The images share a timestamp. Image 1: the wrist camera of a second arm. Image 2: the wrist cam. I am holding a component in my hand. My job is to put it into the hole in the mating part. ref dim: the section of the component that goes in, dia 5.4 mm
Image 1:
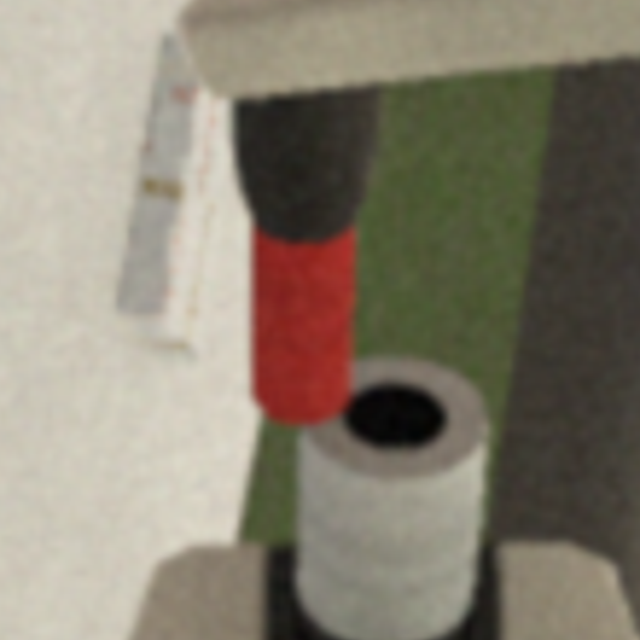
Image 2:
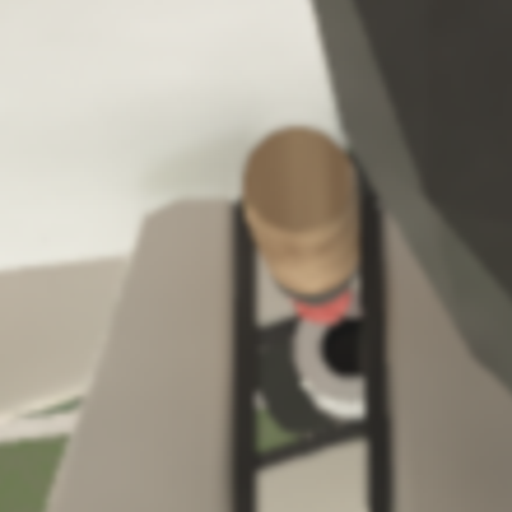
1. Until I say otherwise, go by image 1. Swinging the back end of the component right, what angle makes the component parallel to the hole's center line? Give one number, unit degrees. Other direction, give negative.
0
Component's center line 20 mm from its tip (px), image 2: (312, 254)
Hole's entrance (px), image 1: (394, 416)
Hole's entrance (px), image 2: (351, 347)
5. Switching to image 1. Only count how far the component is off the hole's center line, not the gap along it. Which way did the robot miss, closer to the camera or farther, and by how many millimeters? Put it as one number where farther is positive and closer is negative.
-1.2 mm
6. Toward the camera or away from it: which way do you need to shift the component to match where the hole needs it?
Away
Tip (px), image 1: (300, 394)
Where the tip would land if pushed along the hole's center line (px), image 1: (299, 427)
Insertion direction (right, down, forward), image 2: [0.03, 0.20, 0.98]
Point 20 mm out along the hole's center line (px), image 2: (345, 317)
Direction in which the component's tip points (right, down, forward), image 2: [0.03, 0.21, 0.98]
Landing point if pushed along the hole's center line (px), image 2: (321, 298)
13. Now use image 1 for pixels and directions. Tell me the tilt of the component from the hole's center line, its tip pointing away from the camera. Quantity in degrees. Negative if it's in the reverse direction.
0
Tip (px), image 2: (321, 294)
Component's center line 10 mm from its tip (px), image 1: (302, 247)
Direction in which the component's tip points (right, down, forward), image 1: [-0.03, 0.73, 0.68]
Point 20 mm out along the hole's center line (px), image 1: (412, 117)
